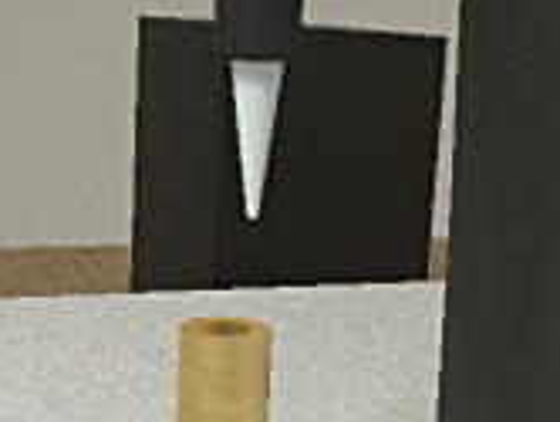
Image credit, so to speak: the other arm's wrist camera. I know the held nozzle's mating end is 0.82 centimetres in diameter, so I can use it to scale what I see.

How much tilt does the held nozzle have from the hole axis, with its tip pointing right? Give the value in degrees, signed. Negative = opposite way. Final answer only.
1
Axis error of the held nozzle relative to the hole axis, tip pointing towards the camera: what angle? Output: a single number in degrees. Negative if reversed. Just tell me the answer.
1
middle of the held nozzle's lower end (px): (252, 216)
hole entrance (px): (226, 328)
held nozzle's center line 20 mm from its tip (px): (256, 92)
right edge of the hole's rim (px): (252, 329)
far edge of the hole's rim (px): (226, 321)
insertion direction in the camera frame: [-0.06, 0.98, 0.21]
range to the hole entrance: 19.2 cm
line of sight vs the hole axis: 74 degrees
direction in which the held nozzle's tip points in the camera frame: [-0.03, 0.98, 0.20]
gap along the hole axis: 19 mm
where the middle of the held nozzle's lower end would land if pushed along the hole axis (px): (246, 331)
